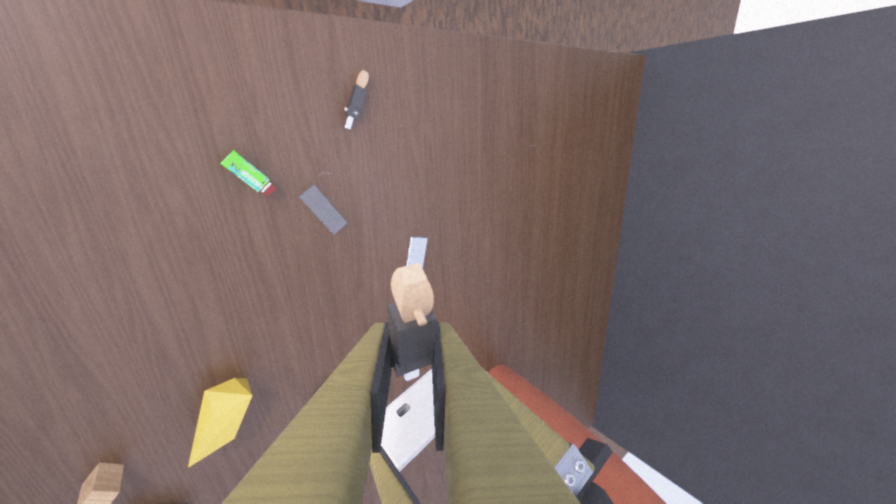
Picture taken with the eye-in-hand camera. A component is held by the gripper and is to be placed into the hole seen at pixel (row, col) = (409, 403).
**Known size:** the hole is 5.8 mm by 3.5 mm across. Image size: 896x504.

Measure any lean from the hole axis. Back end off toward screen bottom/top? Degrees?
Toward screen top, 6°
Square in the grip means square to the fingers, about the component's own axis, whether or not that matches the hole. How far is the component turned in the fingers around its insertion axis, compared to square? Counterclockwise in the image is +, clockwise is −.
21°
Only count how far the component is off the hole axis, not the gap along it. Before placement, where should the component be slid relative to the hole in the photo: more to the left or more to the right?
It should be slid more to the left.
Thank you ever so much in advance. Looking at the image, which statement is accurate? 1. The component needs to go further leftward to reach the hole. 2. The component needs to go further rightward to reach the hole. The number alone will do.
1
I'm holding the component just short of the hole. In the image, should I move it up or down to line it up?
down
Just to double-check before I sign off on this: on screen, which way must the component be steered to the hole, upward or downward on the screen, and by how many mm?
Downward, 6.8 mm
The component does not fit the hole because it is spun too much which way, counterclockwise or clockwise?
clockwise
